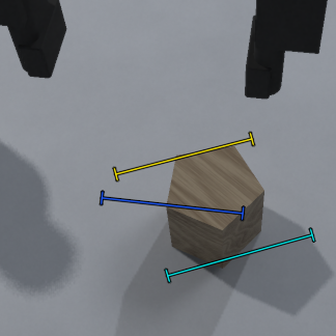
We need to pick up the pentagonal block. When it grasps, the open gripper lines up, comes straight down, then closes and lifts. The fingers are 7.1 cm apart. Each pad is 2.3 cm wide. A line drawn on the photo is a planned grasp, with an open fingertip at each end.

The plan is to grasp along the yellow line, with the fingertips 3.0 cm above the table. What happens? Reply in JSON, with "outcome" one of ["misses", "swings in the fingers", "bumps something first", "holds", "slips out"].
{"outcome": "holds"}
